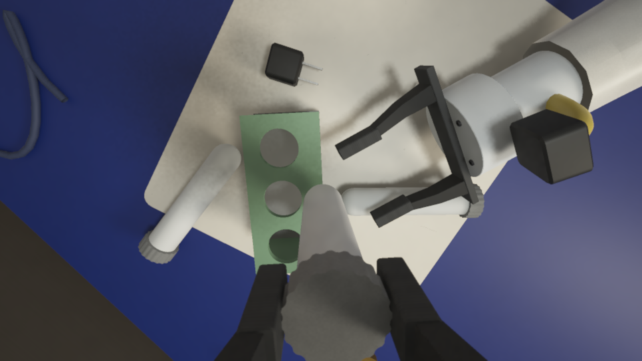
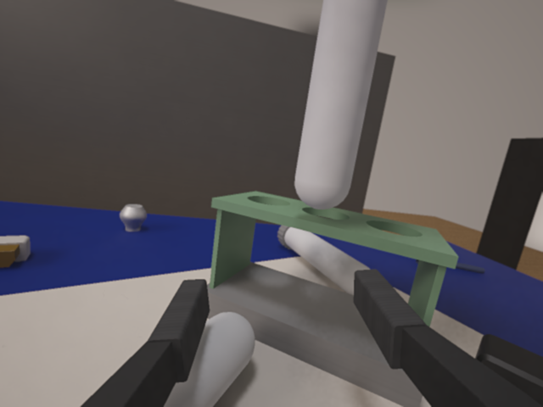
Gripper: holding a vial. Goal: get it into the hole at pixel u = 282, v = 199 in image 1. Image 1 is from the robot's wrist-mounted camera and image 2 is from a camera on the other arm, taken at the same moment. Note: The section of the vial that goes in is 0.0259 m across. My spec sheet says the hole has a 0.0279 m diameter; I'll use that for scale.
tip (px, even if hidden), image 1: (322, 198)
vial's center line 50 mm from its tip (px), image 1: (325, 224)
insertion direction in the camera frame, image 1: [-0.03, -0.22, 0.98]
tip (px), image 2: (317, 208)
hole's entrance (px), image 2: (325, 213)
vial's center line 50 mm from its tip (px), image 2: (337, 99)
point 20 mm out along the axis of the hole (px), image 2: (331, 179)
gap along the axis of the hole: 7.0 mm
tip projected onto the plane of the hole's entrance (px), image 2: (315, 222)
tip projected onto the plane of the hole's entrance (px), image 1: (322, 195)

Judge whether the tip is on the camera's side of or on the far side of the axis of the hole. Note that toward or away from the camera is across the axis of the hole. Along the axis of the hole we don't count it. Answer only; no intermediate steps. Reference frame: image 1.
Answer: camera's side

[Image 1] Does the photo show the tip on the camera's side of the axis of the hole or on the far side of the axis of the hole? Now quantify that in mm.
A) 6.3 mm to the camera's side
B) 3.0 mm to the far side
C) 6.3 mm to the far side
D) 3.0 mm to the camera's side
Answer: A

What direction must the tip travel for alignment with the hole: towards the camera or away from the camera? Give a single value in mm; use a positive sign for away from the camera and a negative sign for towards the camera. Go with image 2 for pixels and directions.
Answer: 28.3

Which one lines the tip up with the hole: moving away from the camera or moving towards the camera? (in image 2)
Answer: away
